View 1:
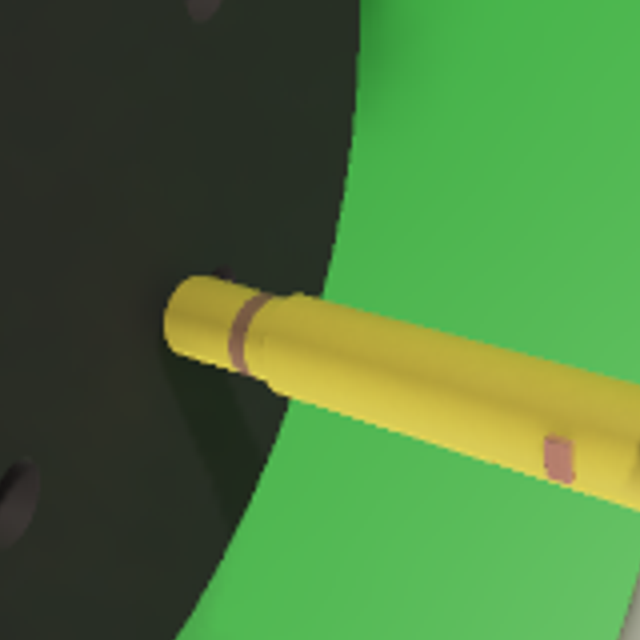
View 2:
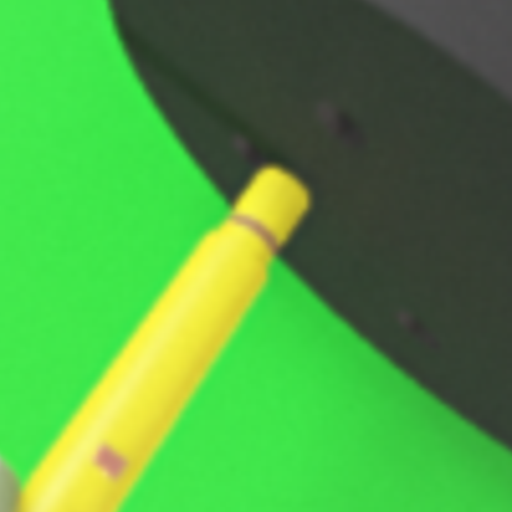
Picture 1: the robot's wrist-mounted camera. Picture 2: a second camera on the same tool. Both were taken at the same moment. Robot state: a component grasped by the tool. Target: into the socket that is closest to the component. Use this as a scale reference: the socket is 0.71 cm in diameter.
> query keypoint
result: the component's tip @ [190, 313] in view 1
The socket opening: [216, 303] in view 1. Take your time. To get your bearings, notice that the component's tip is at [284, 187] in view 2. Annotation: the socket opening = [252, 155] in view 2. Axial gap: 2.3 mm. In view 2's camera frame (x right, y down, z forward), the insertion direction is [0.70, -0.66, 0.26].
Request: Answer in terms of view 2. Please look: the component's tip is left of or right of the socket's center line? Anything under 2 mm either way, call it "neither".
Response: Right
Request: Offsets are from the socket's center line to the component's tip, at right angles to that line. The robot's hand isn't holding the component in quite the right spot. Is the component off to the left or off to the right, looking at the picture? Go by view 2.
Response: It's off to the right.
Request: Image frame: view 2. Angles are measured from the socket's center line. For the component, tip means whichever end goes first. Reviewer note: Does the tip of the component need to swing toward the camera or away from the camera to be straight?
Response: The tip needs to swing 10° toward the camera.
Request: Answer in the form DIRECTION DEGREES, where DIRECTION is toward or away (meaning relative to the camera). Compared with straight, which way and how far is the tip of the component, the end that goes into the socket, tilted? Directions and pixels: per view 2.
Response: away 10
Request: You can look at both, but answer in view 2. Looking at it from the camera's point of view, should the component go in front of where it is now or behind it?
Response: behind
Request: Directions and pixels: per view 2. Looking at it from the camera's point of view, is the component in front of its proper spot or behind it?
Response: front
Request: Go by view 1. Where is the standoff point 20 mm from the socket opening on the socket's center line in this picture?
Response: [420, 353]
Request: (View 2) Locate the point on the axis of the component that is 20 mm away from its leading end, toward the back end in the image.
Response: [197, 314]
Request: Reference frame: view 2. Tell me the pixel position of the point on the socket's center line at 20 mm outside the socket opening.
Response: [146, 263]
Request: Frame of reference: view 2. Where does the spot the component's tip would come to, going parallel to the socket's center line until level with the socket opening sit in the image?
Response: [296, 174]
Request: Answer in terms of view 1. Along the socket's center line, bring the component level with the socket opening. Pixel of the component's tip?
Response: [166, 308]
